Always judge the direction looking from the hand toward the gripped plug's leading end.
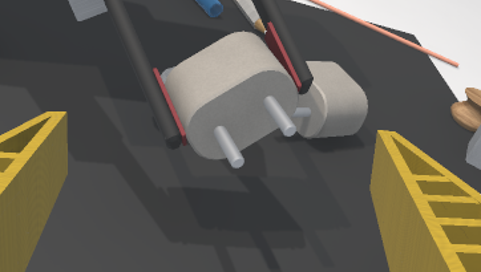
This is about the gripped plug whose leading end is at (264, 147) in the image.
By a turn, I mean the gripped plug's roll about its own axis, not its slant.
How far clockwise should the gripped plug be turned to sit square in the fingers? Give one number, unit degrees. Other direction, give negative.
-11
